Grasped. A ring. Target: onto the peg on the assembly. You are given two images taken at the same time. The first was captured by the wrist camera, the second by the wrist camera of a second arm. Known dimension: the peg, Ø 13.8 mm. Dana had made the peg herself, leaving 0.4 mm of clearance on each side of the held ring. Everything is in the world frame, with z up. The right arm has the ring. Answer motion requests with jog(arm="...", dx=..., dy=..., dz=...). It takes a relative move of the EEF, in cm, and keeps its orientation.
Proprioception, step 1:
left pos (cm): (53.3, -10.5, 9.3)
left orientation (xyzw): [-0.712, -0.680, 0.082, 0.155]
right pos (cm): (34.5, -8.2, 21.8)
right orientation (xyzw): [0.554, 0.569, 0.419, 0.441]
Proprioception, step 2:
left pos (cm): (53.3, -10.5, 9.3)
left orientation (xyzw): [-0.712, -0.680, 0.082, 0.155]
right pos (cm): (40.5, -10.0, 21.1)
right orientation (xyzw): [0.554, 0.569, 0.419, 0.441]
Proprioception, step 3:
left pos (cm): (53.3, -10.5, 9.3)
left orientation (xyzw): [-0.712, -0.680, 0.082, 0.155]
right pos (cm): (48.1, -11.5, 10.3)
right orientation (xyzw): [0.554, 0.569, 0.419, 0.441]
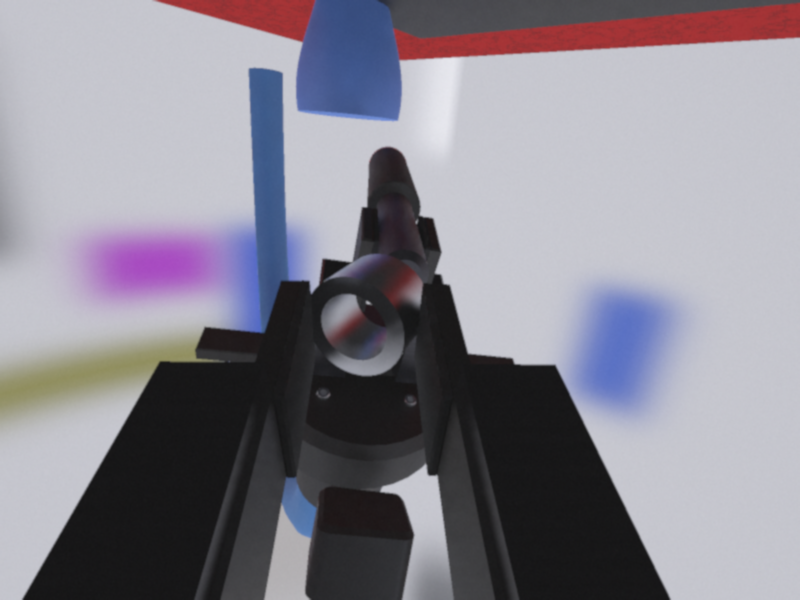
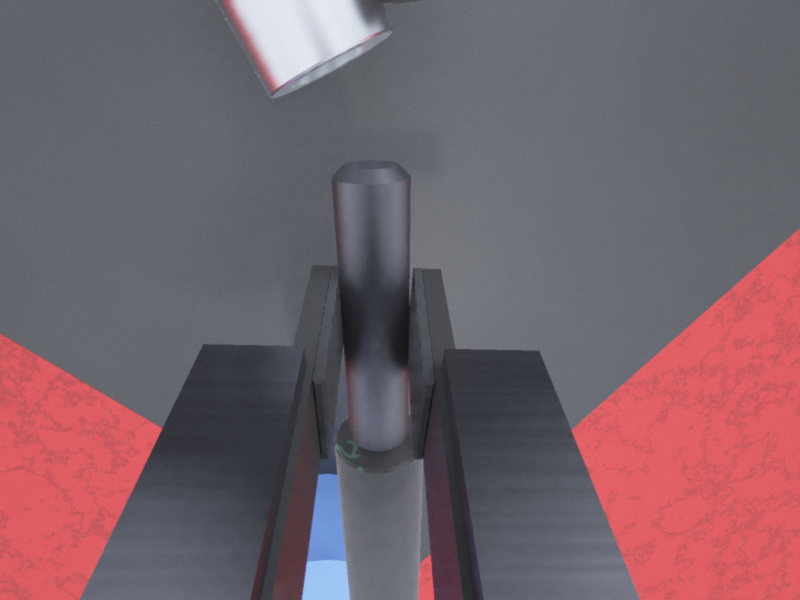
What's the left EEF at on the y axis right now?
-10.5

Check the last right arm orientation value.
[0.554, 0.569, 0.419, 0.441]
